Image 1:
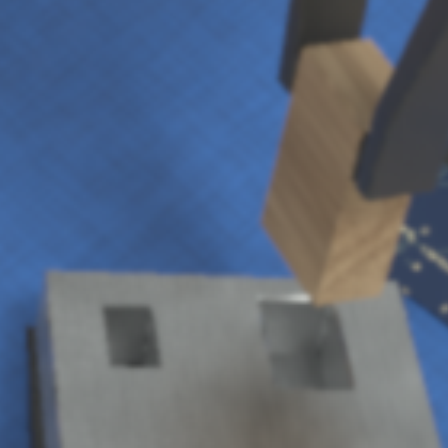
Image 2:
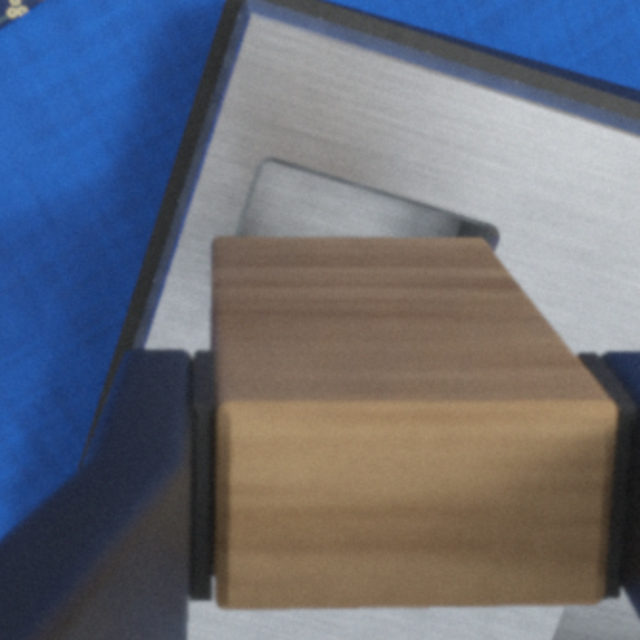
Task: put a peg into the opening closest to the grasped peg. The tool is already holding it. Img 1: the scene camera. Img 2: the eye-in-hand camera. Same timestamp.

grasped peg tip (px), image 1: (318, 261)
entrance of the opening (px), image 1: (305, 341)
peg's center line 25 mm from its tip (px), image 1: (337, 191)
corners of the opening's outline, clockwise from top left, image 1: (259, 297), (332, 299), (352, 388), (277, 385)
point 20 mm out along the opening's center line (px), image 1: (317, 289)
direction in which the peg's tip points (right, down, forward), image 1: [-0.04, 0.73, 0.68]
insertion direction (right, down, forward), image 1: [-0.02, 0.73, 0.68]
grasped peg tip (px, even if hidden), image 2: (346, 308)
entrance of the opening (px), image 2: (359, 260)
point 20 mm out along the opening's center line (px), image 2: (374, 301)
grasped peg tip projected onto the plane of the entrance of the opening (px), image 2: (330, 253)
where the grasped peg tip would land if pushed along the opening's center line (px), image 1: (301, 330)
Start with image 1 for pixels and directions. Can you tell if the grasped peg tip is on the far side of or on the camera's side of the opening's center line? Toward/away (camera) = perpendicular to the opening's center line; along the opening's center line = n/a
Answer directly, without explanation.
far side
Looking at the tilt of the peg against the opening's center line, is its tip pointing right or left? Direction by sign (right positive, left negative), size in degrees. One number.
-1
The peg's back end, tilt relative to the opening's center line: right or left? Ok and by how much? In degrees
1 degree right
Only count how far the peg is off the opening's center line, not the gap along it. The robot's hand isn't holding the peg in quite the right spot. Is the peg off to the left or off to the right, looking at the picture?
It's off to the left.
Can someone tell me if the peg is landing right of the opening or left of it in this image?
It's landing left of it.
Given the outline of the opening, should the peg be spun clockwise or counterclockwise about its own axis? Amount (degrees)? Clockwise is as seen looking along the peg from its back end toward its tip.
17 degrees clockwise
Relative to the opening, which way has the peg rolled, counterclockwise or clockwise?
counterclockwise
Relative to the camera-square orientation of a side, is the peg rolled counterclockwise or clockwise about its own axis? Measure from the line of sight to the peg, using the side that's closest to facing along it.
counterclockwise
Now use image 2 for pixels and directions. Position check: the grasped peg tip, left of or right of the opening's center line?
left
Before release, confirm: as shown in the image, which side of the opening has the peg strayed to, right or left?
Left
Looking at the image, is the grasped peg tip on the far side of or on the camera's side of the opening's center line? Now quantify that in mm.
2.6 mm to the camera's side
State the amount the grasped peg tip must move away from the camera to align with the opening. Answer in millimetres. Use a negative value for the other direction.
2.6
